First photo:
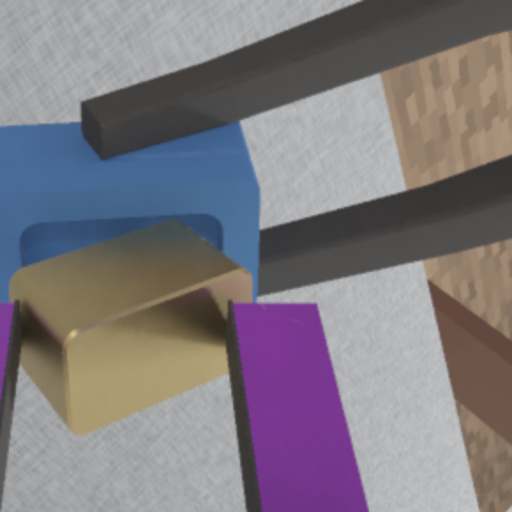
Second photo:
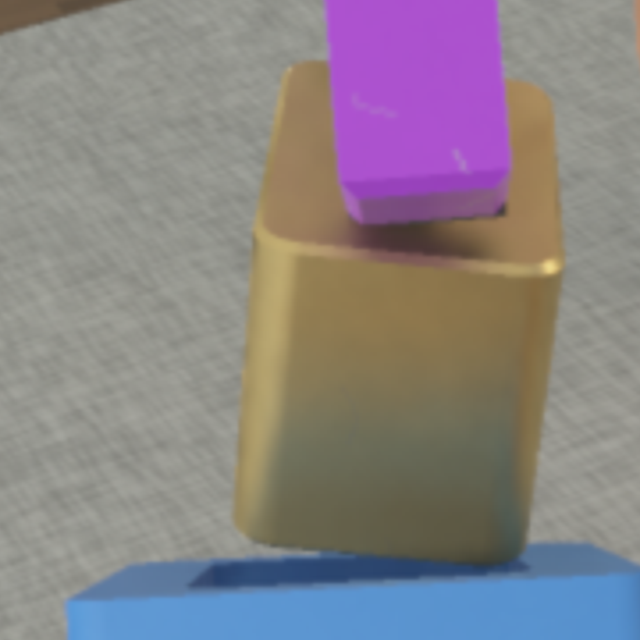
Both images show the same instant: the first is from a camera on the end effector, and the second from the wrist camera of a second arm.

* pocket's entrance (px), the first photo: (122, 265)
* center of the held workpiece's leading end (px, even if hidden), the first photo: (101, 289)
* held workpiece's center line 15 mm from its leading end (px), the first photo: (147, 334)
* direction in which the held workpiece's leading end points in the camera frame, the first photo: [-0.49, -0.26, 0.83]
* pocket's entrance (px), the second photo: (359, 567)
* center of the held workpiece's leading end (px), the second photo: (385, 438)
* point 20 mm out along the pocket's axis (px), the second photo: (344, 259)
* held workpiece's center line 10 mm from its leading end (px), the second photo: (399, 301)
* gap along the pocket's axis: 8.3 mm
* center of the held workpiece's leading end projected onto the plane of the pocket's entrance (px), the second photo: (391, 562)
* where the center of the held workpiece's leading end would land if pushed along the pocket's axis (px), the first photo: (100, 257)
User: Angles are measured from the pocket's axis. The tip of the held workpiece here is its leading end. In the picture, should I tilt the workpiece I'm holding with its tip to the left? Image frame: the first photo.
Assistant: No
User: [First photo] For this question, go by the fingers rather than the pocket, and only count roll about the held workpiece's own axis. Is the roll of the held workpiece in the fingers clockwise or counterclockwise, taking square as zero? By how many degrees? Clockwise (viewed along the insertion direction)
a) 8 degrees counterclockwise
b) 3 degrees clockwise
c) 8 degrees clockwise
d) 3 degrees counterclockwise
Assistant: d
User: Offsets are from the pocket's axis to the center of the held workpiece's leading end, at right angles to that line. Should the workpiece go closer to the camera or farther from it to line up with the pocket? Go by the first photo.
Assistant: Farther
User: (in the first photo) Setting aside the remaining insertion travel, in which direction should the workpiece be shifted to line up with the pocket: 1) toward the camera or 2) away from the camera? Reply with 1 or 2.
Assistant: 2
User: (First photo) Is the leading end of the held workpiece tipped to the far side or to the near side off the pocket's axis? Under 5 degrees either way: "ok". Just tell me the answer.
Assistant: far side
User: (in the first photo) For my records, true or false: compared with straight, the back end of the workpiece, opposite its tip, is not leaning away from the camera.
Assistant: True
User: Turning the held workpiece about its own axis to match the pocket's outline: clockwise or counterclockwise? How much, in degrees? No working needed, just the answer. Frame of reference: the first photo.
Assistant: 2 degrees counterclockwise
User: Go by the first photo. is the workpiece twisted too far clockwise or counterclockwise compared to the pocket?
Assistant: clockwise
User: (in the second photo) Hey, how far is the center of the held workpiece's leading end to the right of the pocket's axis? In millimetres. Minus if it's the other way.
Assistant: 2.1
